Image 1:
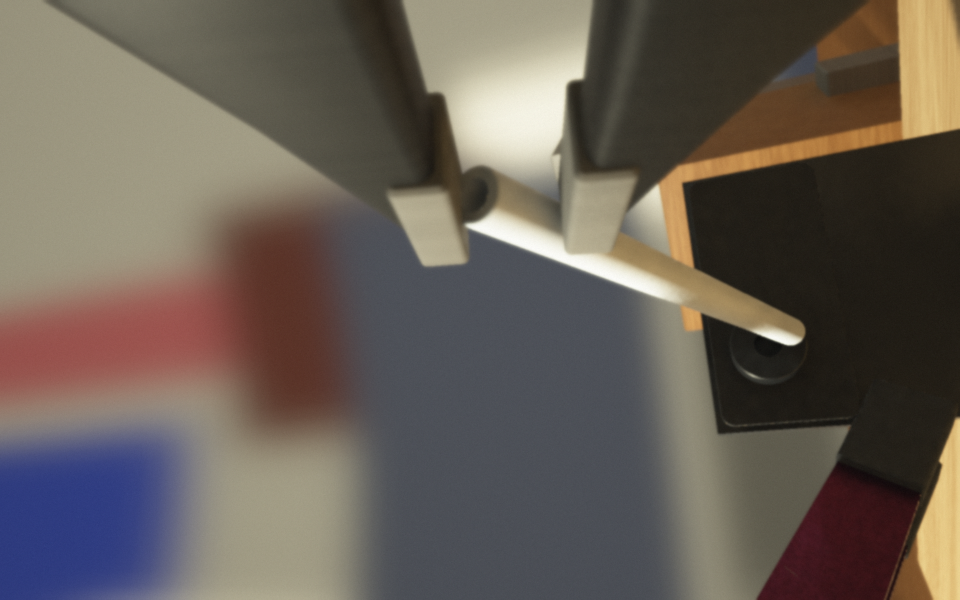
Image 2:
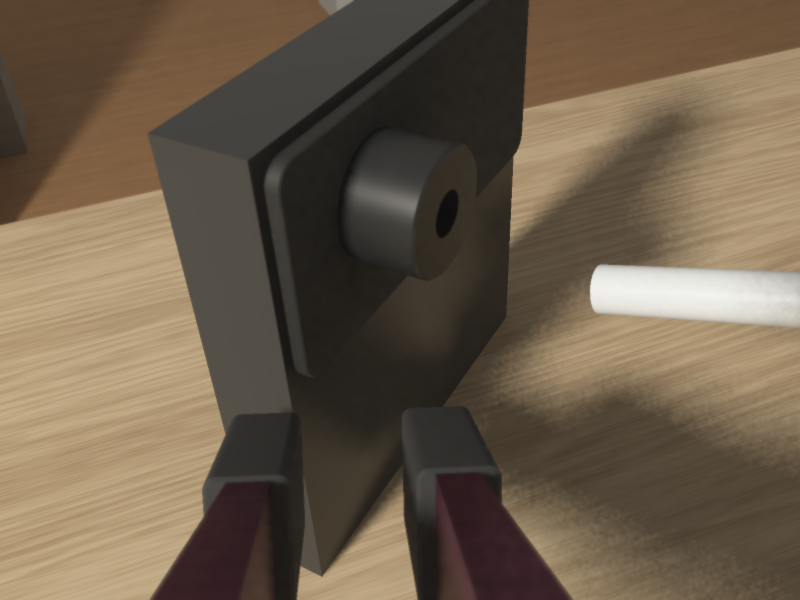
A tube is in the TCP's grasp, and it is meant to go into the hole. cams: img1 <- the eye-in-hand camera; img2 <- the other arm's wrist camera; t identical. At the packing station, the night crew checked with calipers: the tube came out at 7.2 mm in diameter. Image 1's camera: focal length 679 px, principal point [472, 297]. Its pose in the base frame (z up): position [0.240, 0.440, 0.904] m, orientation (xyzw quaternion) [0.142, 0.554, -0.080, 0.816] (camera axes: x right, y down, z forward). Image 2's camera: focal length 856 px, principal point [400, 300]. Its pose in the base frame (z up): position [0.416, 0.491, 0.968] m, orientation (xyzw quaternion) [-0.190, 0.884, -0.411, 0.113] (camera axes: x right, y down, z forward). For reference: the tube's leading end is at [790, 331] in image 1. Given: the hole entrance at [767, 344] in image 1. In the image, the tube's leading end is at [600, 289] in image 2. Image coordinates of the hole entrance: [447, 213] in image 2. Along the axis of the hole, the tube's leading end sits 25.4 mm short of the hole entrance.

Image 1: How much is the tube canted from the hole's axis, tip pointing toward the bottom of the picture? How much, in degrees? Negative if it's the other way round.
-2

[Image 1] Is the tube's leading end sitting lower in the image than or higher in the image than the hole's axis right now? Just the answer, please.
lower

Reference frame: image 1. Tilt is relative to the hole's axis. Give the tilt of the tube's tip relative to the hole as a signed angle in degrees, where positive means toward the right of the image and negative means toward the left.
+17°
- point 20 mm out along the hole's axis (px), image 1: [769, 332]
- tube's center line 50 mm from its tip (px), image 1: [728, 304]
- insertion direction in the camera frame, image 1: [0.37, 0.22, 0.90]
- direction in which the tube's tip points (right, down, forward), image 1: [0.62, 0.15, 0.77]
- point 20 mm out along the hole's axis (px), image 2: [570, 247]
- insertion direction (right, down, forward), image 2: [-0.87, -0.29, 0.41]
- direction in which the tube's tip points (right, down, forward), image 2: [-0.81, -0.06, 0.58]
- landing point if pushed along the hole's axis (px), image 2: [444, 243]
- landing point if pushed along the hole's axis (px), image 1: [786, 345]

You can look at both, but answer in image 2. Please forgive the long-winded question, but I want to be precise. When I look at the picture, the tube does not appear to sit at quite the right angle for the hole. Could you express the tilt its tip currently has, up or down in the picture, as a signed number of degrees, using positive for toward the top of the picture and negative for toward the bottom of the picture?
-13°

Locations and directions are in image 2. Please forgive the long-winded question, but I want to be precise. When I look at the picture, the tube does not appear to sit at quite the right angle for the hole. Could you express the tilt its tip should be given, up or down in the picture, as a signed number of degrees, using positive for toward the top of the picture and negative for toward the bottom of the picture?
+13°
